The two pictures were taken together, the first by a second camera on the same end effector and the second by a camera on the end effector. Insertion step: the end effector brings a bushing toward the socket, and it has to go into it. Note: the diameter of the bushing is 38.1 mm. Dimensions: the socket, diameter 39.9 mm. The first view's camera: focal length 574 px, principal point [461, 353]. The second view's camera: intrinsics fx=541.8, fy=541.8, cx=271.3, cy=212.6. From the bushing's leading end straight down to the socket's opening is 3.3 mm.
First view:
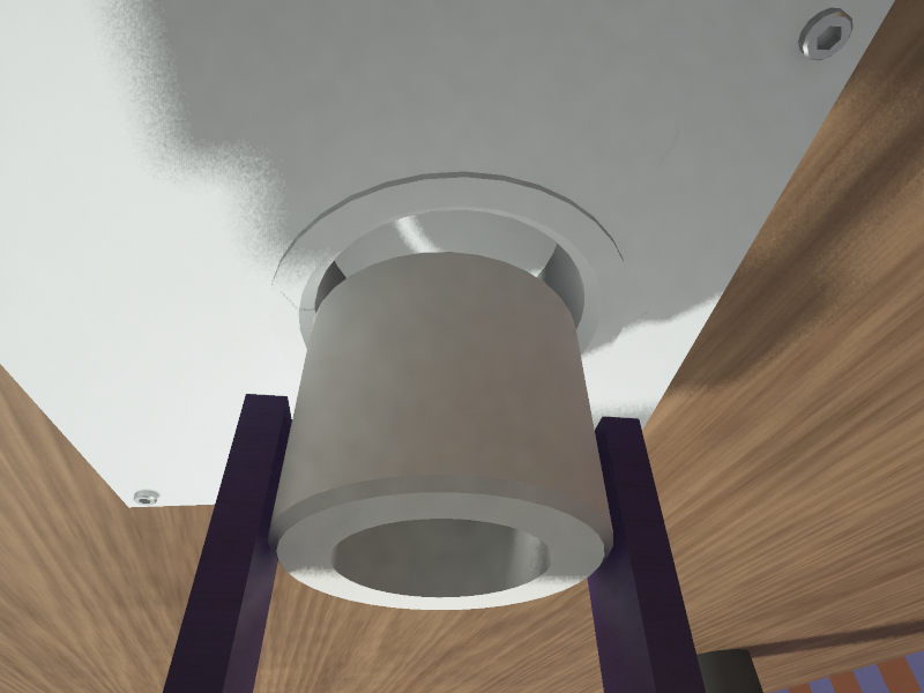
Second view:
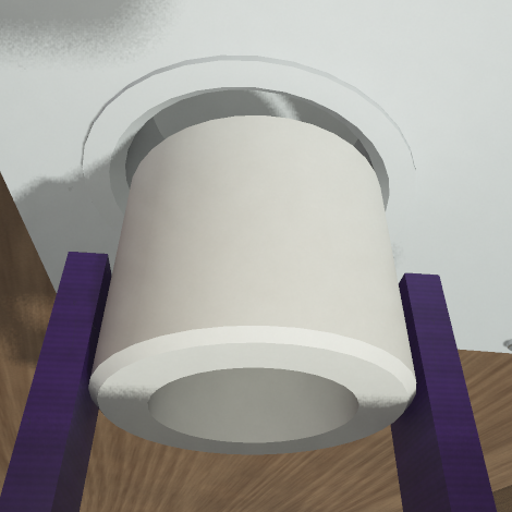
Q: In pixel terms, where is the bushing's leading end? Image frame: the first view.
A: [444, 352]
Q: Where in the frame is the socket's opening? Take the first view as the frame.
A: [452, 329]
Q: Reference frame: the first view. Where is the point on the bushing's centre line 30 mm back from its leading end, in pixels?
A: [441, 559]
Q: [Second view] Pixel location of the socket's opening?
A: [249, 199]
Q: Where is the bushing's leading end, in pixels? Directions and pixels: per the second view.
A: [256, 211]
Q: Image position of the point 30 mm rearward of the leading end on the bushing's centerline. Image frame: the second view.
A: [253, 406]
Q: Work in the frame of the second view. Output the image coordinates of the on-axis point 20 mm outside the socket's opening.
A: [237, 310]
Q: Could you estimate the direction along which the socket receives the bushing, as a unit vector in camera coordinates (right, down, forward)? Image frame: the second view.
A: [0.05, -0.77, 0.64]
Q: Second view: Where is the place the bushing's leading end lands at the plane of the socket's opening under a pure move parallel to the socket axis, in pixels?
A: [257, 194]
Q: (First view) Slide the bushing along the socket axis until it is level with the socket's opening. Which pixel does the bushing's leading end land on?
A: [443, 335]
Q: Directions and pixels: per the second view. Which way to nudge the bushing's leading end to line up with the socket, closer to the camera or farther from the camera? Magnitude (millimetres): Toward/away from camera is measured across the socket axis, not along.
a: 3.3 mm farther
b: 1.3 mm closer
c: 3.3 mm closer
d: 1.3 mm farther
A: d
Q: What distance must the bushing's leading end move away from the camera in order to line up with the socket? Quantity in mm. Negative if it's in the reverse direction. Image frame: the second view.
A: +1.3
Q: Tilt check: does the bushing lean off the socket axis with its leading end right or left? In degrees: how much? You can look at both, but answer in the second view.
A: Left, 3 degrees
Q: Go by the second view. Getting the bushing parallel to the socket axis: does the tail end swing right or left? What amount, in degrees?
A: Left, 3 degrees
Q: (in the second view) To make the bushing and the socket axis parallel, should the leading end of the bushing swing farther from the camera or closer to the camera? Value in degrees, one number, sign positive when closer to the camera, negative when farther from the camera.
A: 0
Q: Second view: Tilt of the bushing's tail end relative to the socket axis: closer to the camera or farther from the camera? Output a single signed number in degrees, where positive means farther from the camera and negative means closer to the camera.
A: 0
